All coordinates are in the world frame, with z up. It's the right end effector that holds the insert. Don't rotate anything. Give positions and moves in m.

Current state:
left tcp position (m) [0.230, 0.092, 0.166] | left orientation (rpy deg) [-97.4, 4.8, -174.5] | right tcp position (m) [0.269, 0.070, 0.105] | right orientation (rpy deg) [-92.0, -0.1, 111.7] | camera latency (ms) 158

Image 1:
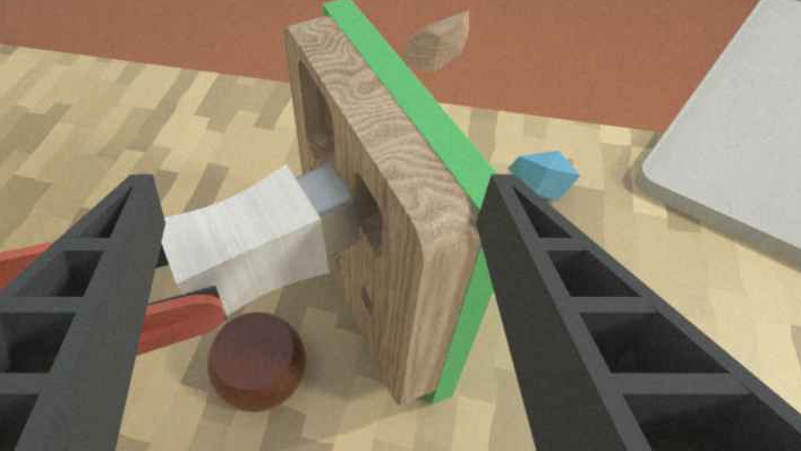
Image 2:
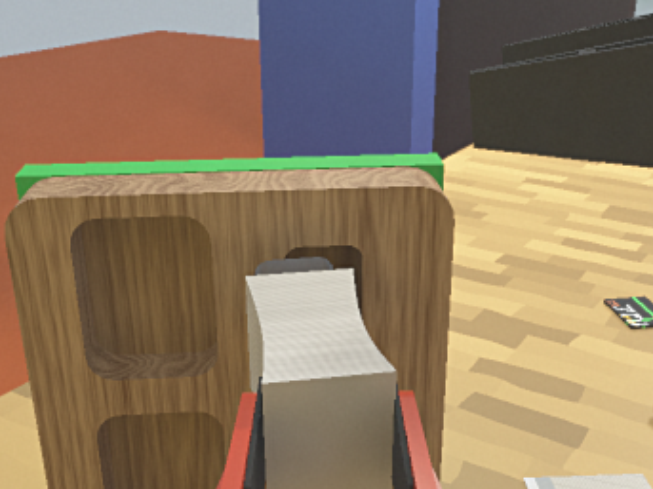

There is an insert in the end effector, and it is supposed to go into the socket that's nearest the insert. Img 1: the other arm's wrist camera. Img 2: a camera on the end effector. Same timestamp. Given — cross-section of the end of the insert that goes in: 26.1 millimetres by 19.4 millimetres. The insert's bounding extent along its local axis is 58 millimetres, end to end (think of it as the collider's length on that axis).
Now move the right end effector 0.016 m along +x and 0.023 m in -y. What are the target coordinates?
[0.285, 0.047, 0.105]
